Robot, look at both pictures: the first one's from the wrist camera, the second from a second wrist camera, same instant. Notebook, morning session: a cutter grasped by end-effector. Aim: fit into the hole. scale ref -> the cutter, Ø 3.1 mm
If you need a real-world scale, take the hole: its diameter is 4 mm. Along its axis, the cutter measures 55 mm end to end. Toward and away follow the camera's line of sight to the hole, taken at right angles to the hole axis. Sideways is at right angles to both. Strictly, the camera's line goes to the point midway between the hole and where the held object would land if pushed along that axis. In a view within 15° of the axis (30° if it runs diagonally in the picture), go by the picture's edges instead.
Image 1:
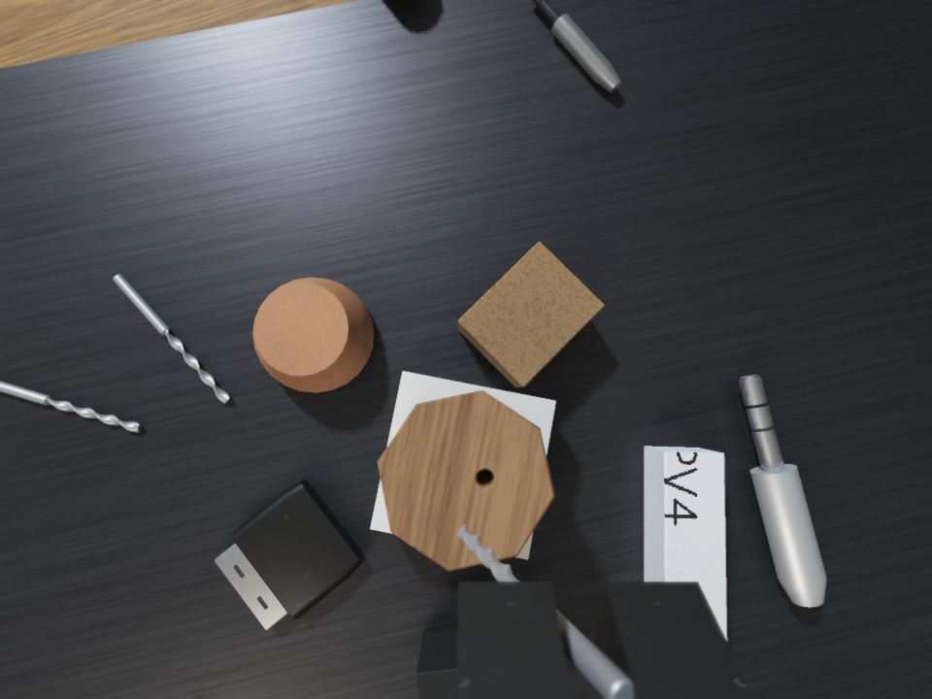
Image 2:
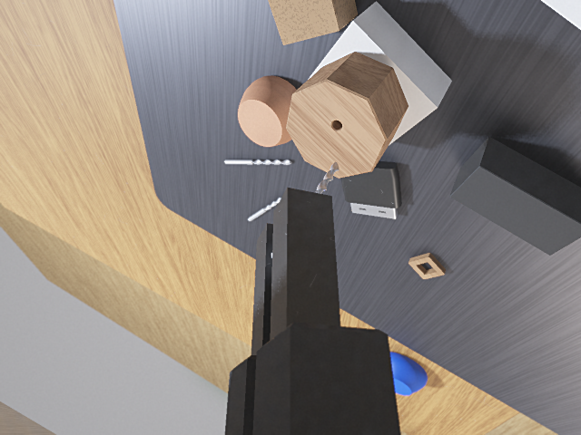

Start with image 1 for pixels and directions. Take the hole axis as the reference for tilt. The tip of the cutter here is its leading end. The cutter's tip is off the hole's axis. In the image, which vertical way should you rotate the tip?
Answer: Down

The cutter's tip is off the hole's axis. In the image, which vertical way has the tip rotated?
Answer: Up

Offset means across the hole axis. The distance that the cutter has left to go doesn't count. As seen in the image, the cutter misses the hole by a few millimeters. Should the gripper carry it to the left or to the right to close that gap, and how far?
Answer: To the right, 5 mm

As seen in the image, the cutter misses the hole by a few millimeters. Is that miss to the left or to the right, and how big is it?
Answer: To the left, 5 mm

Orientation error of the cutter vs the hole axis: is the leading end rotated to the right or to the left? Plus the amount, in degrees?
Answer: left, 16°

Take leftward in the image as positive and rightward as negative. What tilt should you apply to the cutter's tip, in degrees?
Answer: -16°

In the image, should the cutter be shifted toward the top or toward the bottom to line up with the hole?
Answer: Toward the top

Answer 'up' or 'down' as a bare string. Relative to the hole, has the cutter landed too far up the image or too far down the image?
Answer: down

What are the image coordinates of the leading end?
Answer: (462, 530)

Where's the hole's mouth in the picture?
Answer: (485, 478)

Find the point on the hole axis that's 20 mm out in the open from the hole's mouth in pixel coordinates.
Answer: (491, 496)

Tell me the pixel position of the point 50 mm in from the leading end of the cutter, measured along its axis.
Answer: (595, 666)

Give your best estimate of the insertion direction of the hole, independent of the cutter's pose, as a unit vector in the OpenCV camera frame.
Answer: [-0.02, 0.09, 1.00]

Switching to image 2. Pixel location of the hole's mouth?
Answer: (336, 125)

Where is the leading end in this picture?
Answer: (336, 165)

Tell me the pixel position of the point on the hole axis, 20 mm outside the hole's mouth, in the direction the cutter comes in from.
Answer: (311, 155)

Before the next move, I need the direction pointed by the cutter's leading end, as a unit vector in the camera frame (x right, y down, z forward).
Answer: [0.35, -0.50, 0.79]

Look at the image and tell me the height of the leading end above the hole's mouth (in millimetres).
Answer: 11 mm

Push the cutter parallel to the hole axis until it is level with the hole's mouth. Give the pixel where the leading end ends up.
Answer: (349, 148)

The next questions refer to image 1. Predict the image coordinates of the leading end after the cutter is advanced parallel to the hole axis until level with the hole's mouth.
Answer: (462, 516)

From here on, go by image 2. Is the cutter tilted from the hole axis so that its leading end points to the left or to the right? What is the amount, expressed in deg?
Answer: left, 1°

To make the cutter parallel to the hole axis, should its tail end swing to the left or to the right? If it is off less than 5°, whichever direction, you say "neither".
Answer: neither

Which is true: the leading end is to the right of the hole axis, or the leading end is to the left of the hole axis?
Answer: right
